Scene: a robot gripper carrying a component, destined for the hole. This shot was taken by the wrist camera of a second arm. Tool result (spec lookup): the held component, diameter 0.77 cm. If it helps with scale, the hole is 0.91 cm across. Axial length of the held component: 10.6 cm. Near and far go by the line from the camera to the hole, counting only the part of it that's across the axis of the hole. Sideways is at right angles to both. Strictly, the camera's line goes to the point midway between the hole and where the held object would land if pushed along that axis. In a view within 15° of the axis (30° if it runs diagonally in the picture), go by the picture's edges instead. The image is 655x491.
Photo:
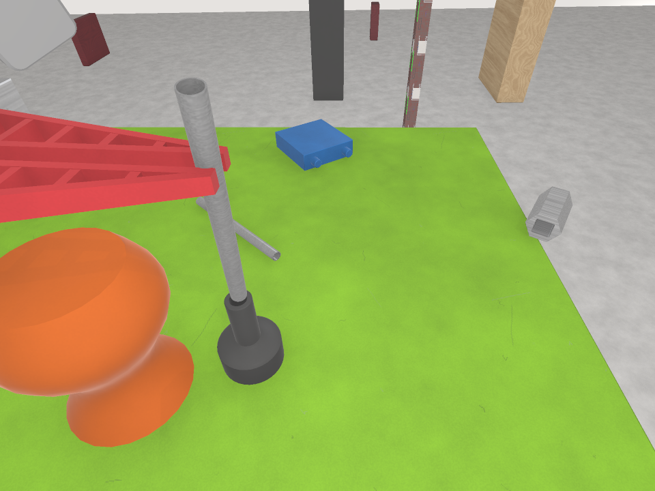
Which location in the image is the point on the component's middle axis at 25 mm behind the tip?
[232, 265]

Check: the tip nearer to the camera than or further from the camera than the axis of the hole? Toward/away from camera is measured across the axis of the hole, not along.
Nearer

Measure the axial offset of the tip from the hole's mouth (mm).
12

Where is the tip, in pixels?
[238, 294]

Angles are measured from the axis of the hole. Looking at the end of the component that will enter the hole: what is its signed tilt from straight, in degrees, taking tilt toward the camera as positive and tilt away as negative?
-14°

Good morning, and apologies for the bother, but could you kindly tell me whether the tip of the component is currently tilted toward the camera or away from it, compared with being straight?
Away

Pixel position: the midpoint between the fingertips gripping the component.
[221, 169]

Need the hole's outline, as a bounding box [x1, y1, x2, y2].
[228, 292, 247, 306]

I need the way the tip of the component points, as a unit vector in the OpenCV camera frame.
[-0.08, 0.58, 0.81]

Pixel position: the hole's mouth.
[238, 299]

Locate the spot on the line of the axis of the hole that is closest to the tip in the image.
[233, 282]

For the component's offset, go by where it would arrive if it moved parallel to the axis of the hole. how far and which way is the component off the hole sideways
1 mm right
